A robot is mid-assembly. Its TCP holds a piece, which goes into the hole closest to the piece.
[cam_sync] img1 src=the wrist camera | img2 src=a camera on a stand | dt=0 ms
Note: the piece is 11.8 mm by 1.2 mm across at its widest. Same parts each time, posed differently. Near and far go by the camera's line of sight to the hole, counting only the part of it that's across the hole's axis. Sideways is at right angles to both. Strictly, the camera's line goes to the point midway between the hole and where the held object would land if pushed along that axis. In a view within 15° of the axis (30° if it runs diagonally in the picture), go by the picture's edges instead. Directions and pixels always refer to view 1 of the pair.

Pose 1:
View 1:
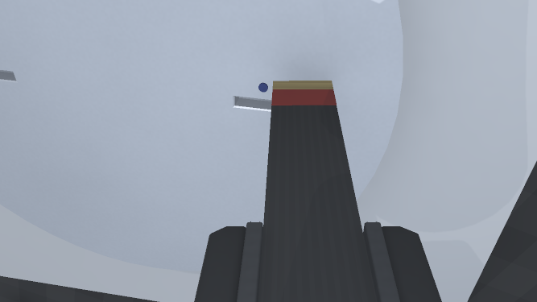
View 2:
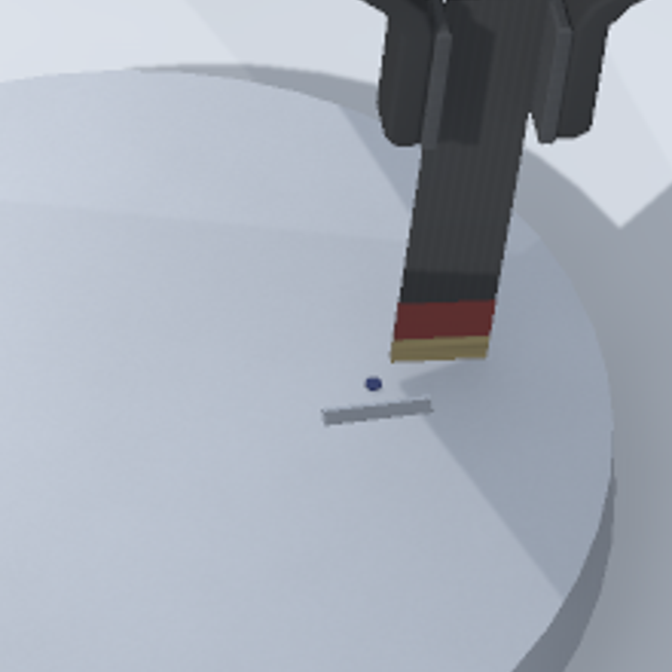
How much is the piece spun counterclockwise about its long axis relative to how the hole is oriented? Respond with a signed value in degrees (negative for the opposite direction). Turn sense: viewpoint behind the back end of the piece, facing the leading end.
3

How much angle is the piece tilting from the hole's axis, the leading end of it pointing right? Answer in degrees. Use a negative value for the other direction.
-9

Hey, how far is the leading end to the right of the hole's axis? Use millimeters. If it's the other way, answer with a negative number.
6.0

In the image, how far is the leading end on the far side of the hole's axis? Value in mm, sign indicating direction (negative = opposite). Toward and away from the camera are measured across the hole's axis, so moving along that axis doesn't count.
-8.6

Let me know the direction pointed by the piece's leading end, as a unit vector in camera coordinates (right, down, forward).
[-0.01, -0.58, 0.81]

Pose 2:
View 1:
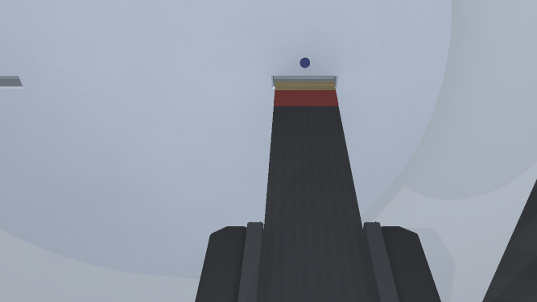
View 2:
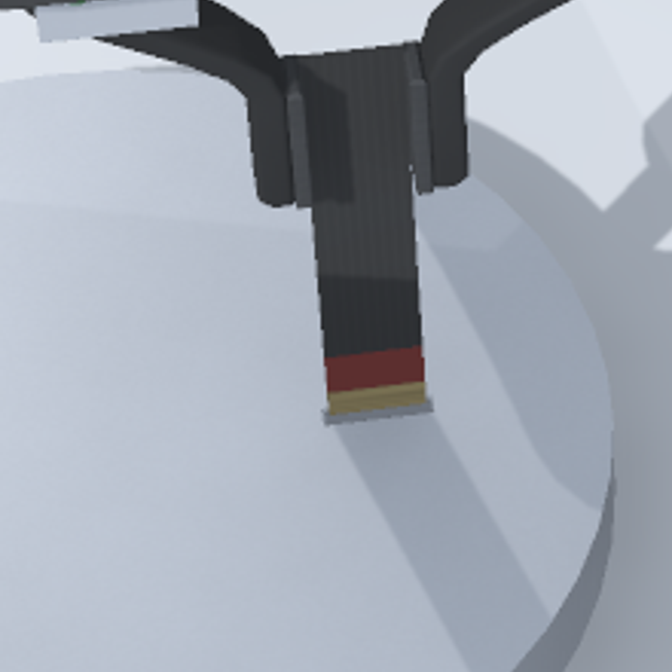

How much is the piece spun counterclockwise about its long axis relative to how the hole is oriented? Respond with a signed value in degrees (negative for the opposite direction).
0

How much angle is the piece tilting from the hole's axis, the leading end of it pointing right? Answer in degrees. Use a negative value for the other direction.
0

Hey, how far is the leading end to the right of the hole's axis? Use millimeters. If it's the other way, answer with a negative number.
0.0

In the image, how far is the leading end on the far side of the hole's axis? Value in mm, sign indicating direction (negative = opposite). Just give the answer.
0.0

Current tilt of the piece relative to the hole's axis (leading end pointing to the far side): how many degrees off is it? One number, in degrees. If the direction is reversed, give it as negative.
0

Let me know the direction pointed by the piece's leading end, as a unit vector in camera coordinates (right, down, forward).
[0.00, -0.58, 0.81]

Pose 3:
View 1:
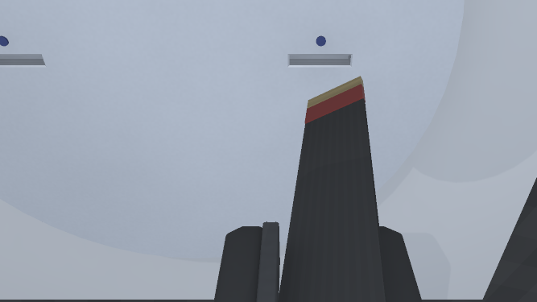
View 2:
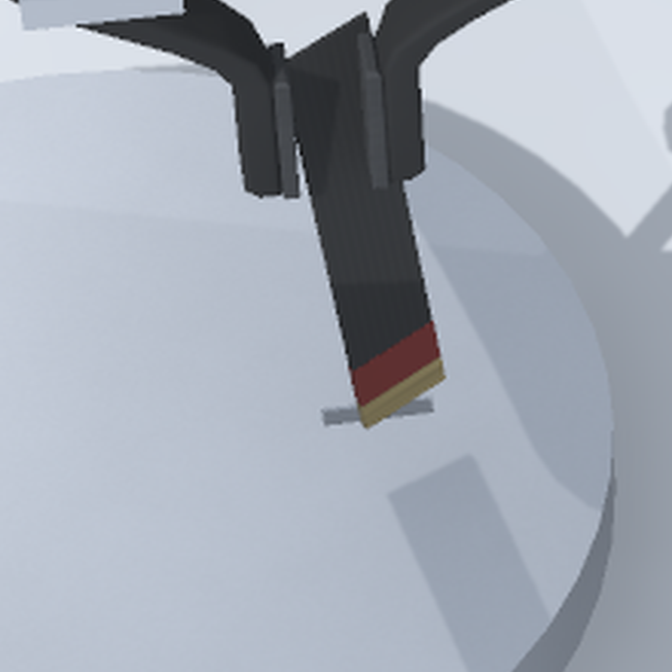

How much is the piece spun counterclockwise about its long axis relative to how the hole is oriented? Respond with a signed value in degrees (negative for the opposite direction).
29

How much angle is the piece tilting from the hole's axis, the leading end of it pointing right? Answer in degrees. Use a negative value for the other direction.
5

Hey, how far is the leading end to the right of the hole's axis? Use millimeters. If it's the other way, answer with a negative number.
2.0

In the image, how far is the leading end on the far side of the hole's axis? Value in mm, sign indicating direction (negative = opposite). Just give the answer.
4.7

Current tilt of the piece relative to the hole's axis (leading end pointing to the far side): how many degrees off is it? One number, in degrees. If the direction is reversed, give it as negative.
3

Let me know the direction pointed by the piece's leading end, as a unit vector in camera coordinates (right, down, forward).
[0.10, -0.55, 0.83]

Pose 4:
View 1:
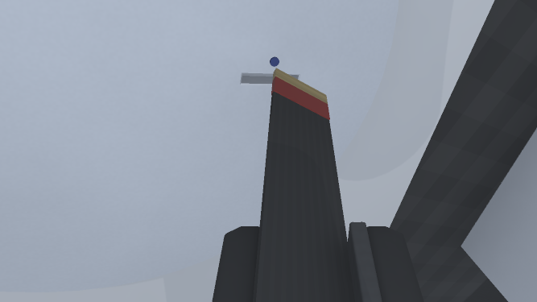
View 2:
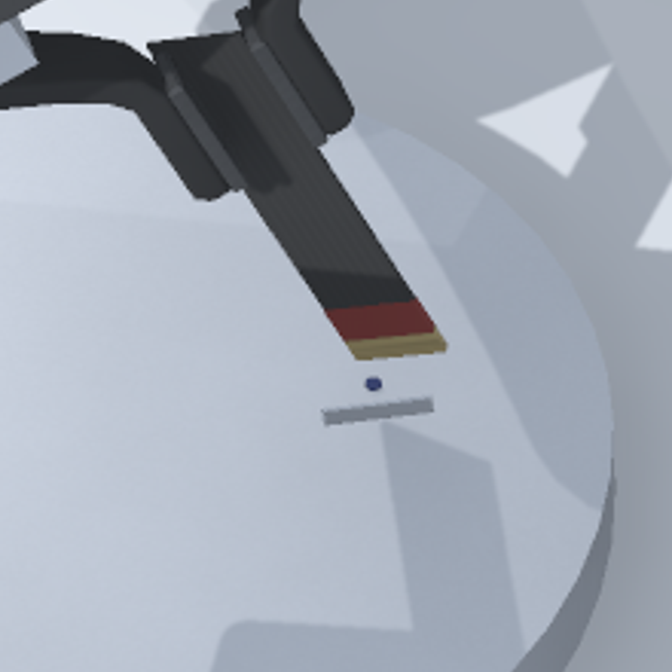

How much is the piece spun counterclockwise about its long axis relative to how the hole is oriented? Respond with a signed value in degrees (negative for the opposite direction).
-19

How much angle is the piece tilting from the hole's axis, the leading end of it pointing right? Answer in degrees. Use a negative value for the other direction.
15

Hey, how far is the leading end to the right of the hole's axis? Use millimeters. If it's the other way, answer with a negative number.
4.4

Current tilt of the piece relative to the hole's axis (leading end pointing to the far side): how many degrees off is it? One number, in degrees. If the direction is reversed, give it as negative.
14

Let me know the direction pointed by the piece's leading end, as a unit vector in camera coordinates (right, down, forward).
[0.00, -0.58, 0.81]

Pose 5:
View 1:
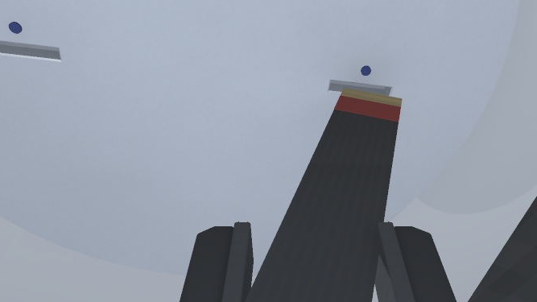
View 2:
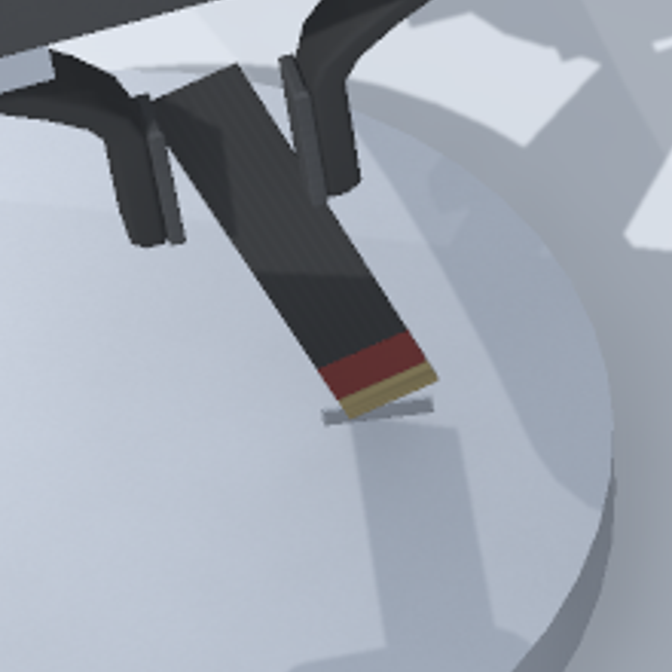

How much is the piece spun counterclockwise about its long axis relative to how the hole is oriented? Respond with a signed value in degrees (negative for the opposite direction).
4

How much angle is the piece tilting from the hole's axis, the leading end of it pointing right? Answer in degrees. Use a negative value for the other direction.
16

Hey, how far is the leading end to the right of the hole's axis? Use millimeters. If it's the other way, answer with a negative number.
1.6

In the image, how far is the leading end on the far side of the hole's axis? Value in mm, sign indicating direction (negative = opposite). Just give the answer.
1.2

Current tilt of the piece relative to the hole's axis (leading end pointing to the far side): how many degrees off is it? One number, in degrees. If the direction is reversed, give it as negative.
12

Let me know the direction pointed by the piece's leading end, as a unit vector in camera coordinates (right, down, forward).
[0.28, -0.52, 0.81]

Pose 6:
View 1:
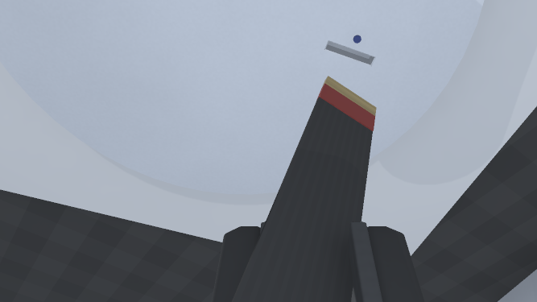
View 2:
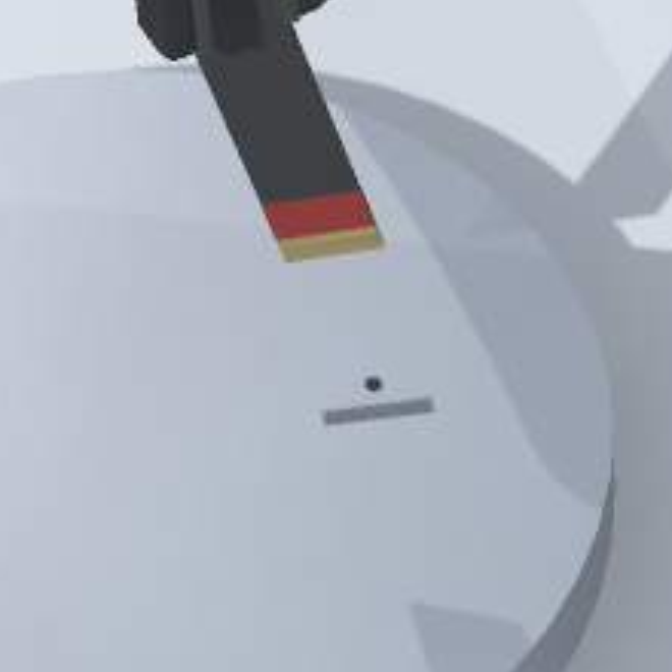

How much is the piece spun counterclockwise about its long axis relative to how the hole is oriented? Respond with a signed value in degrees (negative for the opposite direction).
-10

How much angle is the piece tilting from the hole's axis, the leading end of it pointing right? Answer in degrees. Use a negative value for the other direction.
10

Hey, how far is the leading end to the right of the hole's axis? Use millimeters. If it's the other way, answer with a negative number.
-1.8

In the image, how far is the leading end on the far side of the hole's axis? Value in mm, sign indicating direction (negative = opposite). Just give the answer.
-3.5

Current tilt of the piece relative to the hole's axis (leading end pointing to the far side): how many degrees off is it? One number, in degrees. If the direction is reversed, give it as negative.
8

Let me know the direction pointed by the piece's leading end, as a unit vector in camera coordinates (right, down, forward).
[0.22, -0.53, 0.82]
